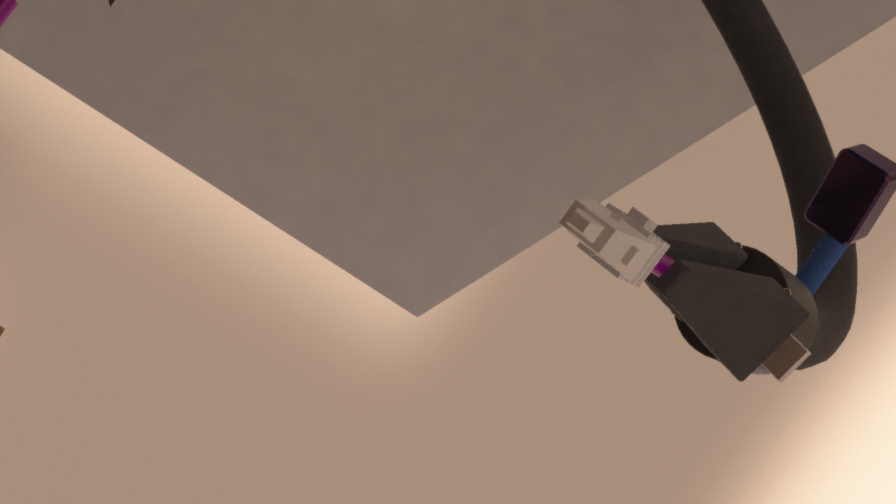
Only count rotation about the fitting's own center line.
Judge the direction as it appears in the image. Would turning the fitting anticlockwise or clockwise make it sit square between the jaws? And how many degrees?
Clockwise, 7.5°
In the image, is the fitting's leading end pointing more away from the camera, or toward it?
Toward
